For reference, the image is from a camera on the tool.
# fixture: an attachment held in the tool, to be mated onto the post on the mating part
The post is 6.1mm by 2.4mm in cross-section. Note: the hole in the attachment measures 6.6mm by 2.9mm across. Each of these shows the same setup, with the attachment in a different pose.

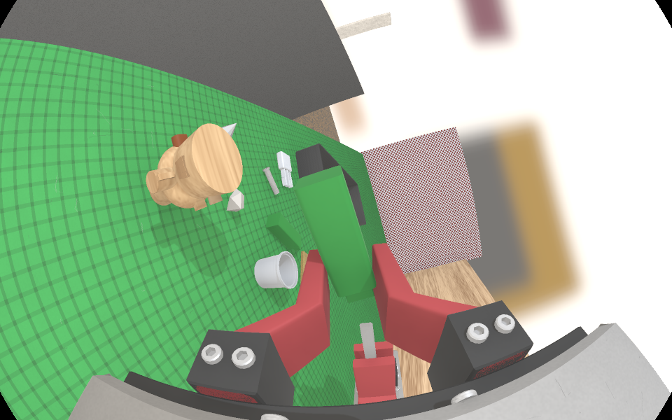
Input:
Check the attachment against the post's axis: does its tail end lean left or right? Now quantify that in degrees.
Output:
8° left
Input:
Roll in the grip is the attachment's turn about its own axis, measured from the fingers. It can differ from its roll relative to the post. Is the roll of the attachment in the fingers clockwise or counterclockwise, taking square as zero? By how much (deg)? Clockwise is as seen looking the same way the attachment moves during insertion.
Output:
0°
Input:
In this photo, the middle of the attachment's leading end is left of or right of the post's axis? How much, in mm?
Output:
0.4 mm left
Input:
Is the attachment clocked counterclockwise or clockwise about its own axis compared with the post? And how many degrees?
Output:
6° counterclockwise
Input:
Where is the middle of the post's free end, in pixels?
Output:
(366, 324)

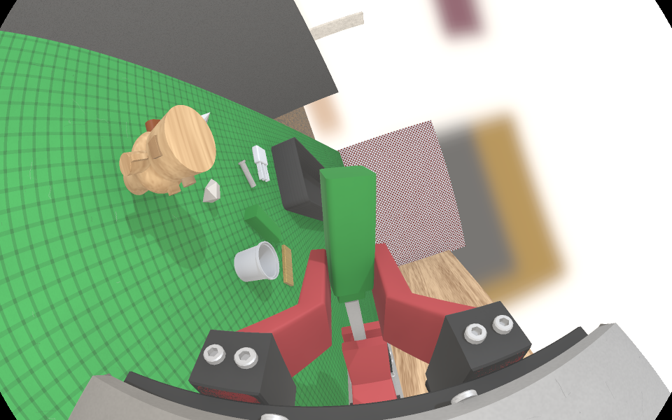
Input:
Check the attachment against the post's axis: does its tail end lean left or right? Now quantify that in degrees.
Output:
8° right
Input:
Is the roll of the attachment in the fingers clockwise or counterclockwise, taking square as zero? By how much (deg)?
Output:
11° counterclockwise
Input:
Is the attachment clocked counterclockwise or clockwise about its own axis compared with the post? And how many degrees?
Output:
11° counterclockwise
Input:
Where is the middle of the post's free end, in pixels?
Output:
(351, 300)

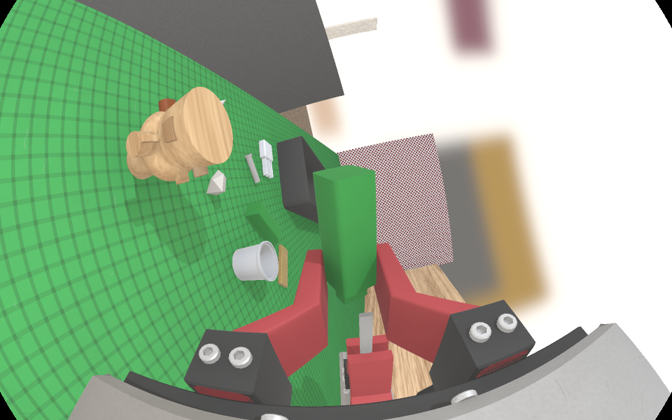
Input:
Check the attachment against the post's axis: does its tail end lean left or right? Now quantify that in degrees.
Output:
0°
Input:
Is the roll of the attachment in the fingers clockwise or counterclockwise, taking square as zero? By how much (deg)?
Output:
29° counterclockwise
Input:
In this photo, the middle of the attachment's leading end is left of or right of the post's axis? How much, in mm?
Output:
5.8 mm left
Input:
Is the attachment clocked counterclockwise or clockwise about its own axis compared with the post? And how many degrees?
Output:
29° counterclockwise
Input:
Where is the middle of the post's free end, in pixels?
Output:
(366, 314)
